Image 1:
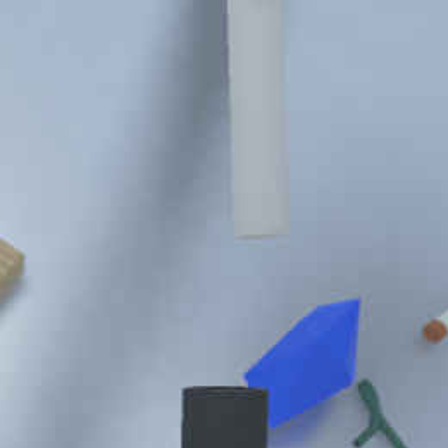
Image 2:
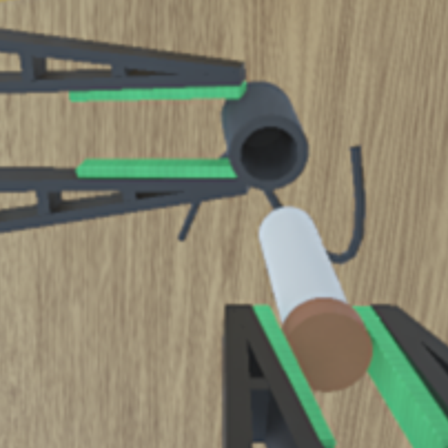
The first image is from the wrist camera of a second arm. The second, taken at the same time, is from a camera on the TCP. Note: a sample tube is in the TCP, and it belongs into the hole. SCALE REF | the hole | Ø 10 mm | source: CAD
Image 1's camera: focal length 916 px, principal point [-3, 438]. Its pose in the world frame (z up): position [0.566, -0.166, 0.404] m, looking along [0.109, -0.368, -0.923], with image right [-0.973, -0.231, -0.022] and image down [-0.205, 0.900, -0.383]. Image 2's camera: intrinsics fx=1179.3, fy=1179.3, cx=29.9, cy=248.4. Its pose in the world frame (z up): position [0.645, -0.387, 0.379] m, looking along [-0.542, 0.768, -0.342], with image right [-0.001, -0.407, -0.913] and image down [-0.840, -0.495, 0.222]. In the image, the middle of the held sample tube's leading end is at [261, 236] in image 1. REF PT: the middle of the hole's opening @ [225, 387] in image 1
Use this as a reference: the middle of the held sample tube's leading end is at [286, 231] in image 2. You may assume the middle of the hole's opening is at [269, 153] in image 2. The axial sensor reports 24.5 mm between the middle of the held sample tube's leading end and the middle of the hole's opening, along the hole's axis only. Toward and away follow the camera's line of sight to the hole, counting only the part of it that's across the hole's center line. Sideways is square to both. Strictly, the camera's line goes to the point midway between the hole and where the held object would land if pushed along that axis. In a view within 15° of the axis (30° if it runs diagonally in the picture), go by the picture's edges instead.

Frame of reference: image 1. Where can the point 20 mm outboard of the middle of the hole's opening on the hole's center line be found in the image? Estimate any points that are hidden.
[228, 264]

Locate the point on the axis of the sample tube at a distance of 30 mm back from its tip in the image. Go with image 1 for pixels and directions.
[256, 43]

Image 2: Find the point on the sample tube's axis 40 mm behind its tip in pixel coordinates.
[319, 327]

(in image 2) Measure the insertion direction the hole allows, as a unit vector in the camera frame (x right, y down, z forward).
[0.09, -0.37, 0.93]

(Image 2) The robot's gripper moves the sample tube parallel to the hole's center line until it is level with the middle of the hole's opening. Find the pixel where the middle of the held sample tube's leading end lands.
[271, 182]

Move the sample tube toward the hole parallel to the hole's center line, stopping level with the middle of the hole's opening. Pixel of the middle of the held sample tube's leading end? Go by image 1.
[256, 387]

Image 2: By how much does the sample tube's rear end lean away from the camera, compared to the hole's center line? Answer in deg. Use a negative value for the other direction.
-3.3

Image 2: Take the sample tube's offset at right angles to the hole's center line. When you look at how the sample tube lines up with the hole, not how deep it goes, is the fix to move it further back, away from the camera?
No

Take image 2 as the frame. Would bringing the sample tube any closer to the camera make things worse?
No

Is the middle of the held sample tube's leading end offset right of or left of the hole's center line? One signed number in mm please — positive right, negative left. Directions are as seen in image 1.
+5.0

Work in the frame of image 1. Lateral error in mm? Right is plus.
5.0 mm

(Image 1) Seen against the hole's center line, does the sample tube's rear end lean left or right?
left

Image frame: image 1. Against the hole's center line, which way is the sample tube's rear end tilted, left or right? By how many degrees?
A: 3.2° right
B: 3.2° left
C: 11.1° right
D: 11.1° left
B
